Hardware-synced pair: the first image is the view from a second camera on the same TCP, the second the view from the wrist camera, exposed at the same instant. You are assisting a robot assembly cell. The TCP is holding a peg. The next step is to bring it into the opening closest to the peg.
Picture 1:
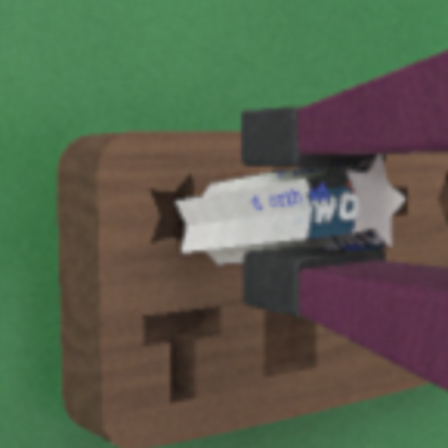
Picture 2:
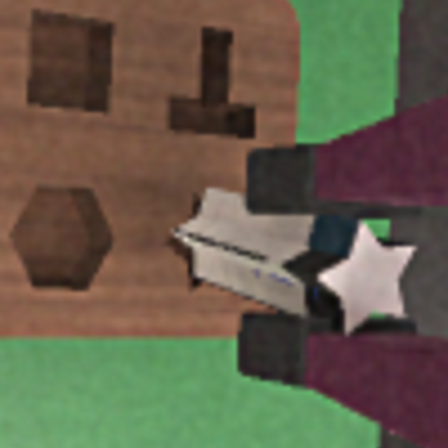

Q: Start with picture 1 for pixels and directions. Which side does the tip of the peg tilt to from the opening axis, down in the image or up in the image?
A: Down
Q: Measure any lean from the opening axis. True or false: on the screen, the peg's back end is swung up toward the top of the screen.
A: True
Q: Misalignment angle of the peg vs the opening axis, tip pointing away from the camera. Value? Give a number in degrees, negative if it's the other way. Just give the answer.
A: -6
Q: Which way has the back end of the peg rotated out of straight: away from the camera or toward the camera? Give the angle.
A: Away from the camera, 6°
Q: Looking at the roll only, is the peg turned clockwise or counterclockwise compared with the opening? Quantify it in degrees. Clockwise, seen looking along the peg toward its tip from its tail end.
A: 0 degrees
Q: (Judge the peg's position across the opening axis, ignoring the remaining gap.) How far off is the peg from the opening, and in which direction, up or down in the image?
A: 2 mm down
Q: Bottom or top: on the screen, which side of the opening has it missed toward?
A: bottom
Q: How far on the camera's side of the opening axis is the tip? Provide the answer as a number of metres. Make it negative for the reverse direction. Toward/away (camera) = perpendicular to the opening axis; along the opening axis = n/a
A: -0.002
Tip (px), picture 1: [205, 224]
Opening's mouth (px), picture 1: [181, 214]
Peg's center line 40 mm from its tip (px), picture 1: [367, 201]
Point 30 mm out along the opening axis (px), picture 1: [279, 222]
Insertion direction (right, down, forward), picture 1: [-0.45, -0.04, 0.89]
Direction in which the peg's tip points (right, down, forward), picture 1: [-0.54, 0.10, 0.84]
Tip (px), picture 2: [214, 233]
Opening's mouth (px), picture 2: [207, 244]
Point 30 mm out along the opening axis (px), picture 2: [326, 248]
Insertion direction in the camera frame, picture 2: [-0.45, -0.04, 0.89]
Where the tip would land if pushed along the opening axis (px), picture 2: [197, 233]
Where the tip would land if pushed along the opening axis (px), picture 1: [190, 223]
